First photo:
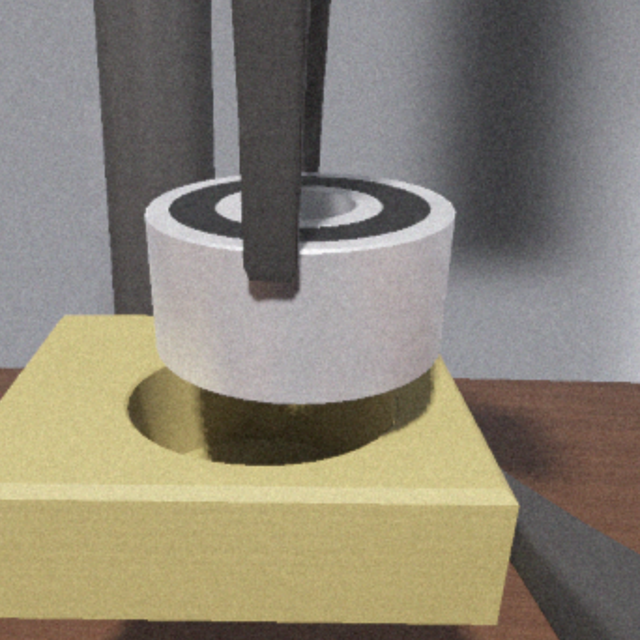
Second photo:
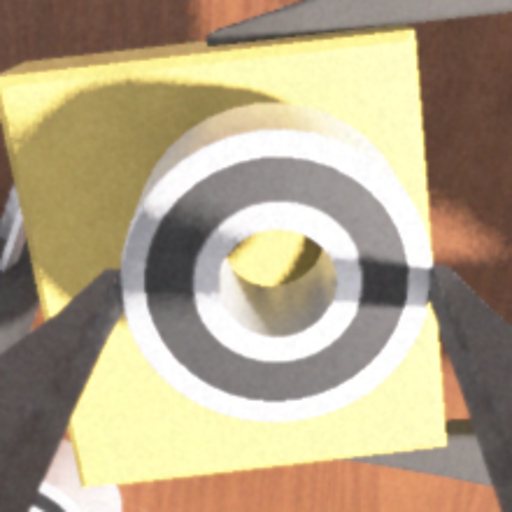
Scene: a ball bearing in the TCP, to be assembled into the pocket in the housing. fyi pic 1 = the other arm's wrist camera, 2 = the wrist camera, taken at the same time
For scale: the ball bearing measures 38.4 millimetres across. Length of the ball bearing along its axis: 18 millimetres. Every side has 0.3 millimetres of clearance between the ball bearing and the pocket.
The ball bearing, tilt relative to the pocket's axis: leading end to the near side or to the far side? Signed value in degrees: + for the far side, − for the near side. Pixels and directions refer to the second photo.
-1
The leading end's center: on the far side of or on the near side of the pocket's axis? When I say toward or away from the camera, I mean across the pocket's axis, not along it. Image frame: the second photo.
near side
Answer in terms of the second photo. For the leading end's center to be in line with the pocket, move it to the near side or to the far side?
far side
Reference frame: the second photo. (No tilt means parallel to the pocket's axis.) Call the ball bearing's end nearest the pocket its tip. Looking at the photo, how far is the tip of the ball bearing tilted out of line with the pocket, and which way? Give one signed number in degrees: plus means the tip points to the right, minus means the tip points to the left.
-3°
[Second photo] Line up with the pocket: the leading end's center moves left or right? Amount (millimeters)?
left, 1.3 mm
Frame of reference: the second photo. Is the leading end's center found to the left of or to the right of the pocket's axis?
right
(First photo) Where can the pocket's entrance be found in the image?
(261, 396)
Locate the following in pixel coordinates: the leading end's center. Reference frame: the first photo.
(297, 336)
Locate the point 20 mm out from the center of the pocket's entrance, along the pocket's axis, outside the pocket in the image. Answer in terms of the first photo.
(262, 261)
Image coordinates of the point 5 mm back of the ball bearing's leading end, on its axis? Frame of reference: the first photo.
(297, 302)
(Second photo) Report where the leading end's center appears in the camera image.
(273, 237)
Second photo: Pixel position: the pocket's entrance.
(263, 248)
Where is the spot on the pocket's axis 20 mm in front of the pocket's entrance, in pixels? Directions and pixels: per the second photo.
(259, 296)
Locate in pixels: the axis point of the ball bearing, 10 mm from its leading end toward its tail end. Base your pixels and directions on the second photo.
(275, 262)
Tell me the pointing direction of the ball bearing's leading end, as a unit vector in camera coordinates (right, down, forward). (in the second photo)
[-0.09, -0.31, 0.95]
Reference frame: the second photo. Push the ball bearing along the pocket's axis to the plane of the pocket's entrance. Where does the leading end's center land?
(274, 216)
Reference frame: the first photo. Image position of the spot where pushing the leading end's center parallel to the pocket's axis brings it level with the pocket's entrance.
(295, 403)
